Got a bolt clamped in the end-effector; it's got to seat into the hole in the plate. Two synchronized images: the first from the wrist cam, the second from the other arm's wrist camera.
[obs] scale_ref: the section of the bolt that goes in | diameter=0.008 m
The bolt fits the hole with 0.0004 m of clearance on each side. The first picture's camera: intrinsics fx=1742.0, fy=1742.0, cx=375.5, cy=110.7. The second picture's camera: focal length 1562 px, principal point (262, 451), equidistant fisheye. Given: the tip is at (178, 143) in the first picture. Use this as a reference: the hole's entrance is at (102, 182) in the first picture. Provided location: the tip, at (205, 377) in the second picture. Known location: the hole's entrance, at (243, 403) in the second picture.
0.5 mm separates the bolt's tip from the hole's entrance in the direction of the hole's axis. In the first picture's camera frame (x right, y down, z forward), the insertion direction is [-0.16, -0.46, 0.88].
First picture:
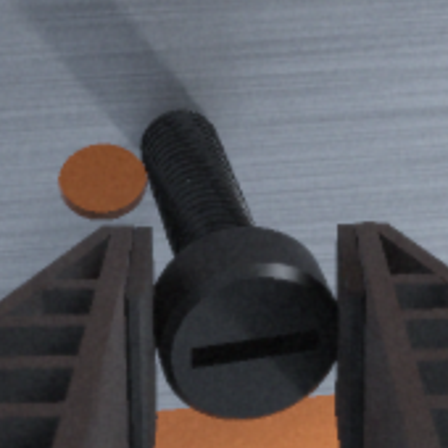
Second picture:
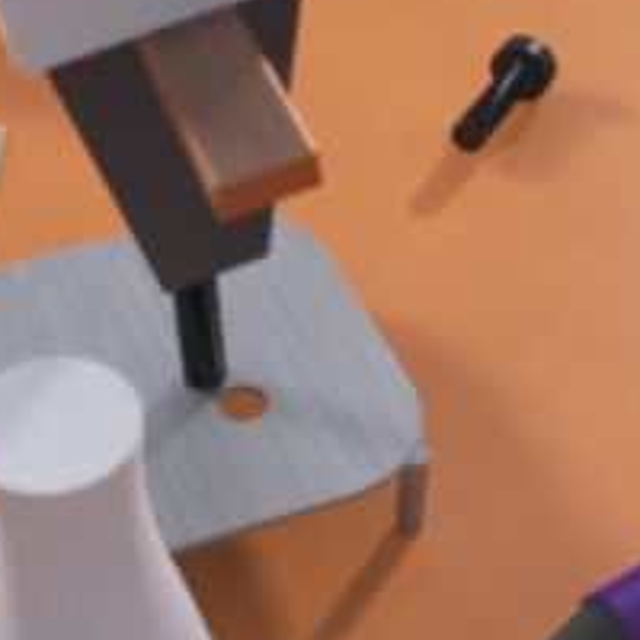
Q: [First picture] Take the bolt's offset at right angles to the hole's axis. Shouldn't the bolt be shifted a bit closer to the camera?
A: No
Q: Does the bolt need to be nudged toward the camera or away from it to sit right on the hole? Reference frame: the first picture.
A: Away from it
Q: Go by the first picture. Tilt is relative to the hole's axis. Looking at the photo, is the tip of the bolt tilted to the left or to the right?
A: To the left.
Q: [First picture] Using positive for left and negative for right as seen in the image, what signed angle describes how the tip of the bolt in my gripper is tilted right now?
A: 6°
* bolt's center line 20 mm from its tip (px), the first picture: (215, 243)
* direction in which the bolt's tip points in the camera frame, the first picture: [-0.26, -0.43, 0.86]
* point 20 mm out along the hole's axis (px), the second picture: (240, 318)
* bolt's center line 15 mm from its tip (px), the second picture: (197, 309)
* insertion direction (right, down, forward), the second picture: [0.01, 0.67, 0.74]
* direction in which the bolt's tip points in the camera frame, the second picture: [0.07, 0.74, 0.67]
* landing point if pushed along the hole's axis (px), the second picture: (205, 380)
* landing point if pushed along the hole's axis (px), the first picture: (178, 140)
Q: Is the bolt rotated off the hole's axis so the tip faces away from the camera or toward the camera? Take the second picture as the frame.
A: toward
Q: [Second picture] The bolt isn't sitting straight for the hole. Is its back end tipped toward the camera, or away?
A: Away
